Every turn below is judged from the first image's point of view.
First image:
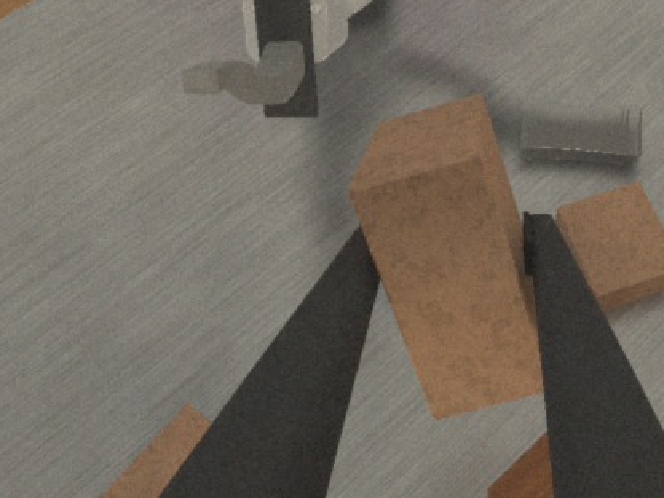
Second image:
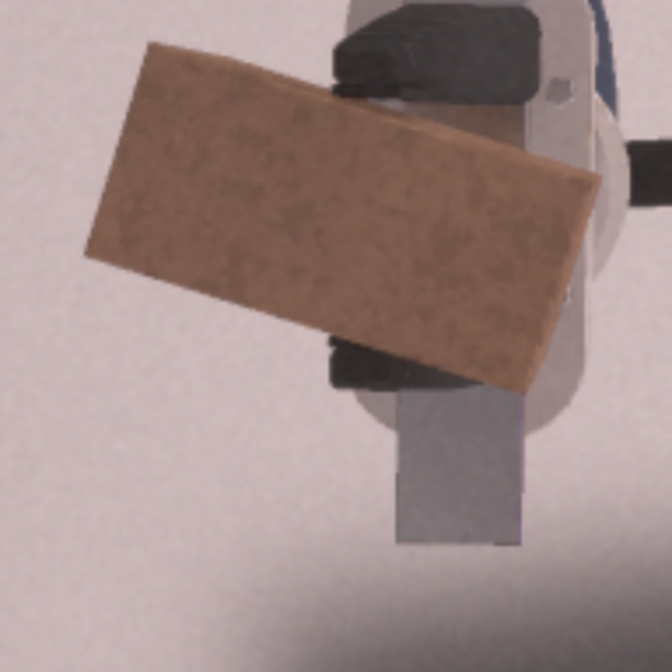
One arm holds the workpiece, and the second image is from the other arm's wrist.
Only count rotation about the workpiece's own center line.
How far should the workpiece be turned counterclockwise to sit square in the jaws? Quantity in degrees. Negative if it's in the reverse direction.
-17
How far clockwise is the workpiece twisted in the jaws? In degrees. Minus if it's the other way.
-17
